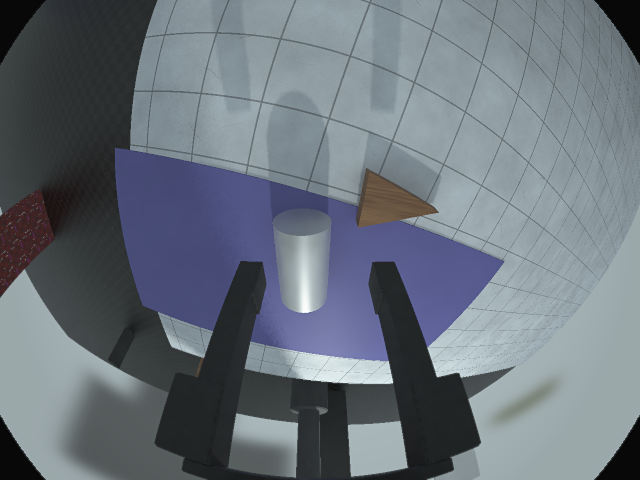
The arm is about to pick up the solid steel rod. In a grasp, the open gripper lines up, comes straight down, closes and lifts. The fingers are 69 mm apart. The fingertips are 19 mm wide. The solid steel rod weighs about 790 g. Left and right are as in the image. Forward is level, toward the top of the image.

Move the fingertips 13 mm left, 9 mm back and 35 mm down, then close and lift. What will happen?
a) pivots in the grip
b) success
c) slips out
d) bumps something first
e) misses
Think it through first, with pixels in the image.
Open fingertips: (259, 253) and (345, 253)
Their height above the table: 17 mm
Way in: clear.
The fingers overlap it by 24 mm from their tips.
Width at the pads: 41 mm
Once gripped, the pads press on it head-on.
Weight: about 790 g
Center of mass: (303, 262), 6 mm horizontally from the middle of where it's gripped
The pads can hold that.
Answer: b

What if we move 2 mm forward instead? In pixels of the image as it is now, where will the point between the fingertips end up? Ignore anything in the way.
(317, 271)

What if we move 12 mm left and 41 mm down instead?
(301, 239)

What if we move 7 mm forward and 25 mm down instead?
(317, 243)

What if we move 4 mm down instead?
(317, 270)

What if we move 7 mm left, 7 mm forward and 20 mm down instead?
(306, 246)

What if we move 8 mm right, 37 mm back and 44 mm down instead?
(326, 272)

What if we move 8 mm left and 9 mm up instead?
(304, 283)
